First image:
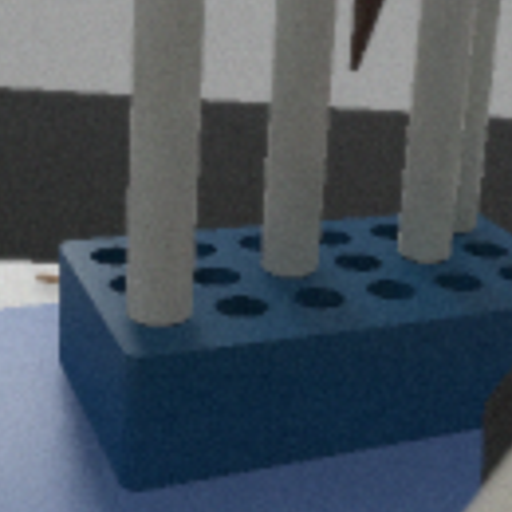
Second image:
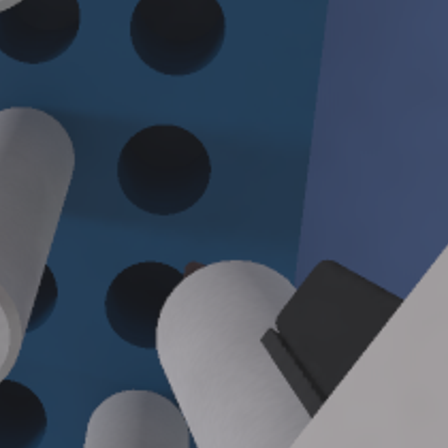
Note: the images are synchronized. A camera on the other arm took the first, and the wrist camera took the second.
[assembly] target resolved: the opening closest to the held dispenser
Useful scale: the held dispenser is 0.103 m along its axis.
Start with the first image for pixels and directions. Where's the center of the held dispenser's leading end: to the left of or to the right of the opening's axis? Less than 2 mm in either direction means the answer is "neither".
right
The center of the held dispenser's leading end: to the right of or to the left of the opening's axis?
right
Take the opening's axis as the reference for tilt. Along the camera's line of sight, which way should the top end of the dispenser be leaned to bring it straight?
Away from the camera
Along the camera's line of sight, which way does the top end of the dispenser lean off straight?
Toward the camera
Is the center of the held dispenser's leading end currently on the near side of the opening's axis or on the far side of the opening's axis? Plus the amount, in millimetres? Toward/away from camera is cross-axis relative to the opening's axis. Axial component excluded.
near side, 2.8 mm
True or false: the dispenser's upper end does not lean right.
false
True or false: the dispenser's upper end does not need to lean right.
true
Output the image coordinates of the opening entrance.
(319, 297)
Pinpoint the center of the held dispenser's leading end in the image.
(353, 70)
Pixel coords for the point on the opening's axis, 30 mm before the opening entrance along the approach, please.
(328, 172)
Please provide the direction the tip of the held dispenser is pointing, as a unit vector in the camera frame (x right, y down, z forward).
[-0.23, 0.91, 0.34]
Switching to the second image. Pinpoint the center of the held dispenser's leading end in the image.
(193, 270)
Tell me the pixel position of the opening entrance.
(163, 170)
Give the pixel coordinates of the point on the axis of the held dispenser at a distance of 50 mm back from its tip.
(274, 402)
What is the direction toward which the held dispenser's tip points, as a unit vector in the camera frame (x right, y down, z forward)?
[0.00, -0.22, 0.98]
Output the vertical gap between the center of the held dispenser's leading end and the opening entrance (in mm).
54.0 mm
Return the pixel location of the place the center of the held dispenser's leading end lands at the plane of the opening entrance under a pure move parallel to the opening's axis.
(197, 155)
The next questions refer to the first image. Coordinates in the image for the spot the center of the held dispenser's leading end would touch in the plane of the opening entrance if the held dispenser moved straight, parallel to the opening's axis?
(335, 303)
